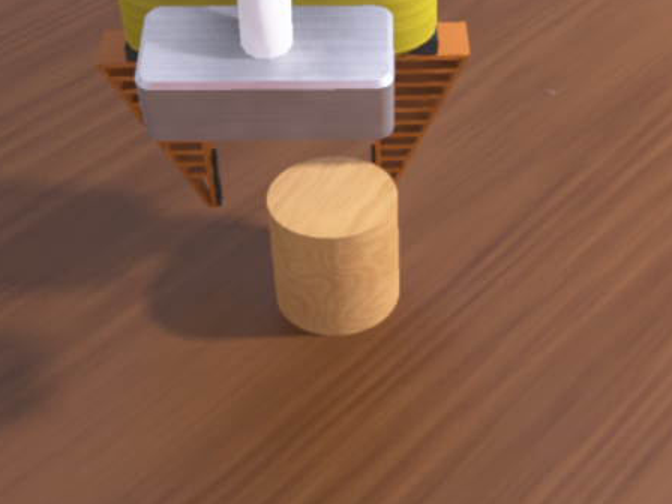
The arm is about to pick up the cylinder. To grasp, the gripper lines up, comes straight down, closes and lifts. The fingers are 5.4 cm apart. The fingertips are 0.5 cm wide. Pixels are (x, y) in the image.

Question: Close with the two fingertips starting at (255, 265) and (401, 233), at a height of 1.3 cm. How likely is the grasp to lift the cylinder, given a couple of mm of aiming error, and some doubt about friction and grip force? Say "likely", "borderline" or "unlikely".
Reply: likely
